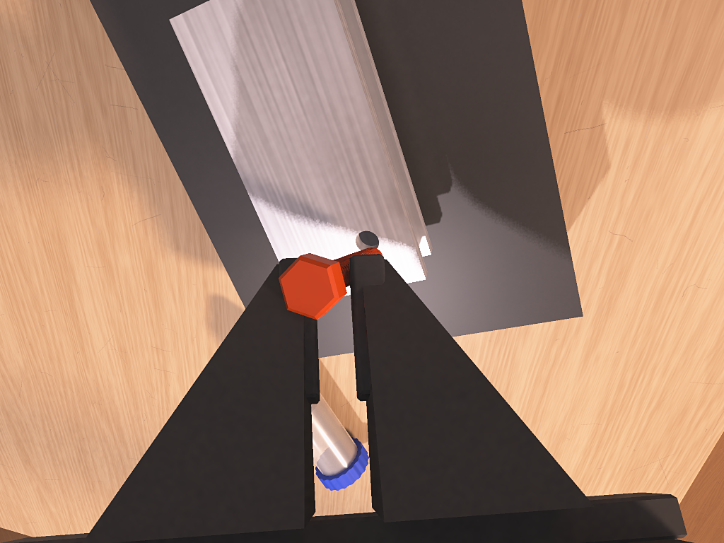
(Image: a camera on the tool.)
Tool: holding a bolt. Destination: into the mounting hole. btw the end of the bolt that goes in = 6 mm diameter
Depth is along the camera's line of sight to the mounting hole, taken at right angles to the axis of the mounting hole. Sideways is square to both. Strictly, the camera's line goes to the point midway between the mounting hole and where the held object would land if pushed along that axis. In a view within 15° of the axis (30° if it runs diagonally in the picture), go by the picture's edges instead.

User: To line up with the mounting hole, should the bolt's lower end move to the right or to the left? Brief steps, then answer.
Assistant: Tip at (372, 259), mounting hole at (367, 242)
Gap along the axis ≈ 10.7 mm
Pushed straight in, it lands at (380, 241)
Its miss has a component of 11.3 px to the right
Scale that way ≈ 3.76 px/mm
Offset = 11.3 / 3.76 = 3.0 mm
So: left
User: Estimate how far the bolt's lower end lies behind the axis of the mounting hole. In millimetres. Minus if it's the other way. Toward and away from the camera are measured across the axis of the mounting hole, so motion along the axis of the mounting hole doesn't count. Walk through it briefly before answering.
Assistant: Tip at (372, 259), mounting hole at (367, 242)
Gap along the axis ≈ 10.7 mm
Pushed straight in, it lands at (380, 241)
Its miss has a component of 6.4 px toward the viewer
Scale that way ≈ 3.35 px/mm
Offset = 6.4 / 3.35 = 1.9 mm
So: -1.9
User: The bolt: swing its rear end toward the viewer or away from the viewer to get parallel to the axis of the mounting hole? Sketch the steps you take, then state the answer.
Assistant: Tip at (372, 259)
30 mm back along its center line: (335, 275)
If it were straight, that would be at (341, 327)
The difference has a component of 38.5 px toward the viewer
At about 4.26 px/mm, that's 38.5 / 4.26 = 9.0 mm
Its rear end leans asin(9.0 / 30) = 17° that way, so its tip points away from the viewer
So: away
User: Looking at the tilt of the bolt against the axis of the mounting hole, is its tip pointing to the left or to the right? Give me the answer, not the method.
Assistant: right
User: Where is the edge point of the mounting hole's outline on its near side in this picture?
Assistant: (371, 232)
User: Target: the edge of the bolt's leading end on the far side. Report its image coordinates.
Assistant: (366, 269)
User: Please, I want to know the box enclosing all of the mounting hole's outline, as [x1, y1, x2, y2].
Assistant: [355, 230, 379, 252]
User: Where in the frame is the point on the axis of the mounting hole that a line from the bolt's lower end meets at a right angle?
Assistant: (358, 259)
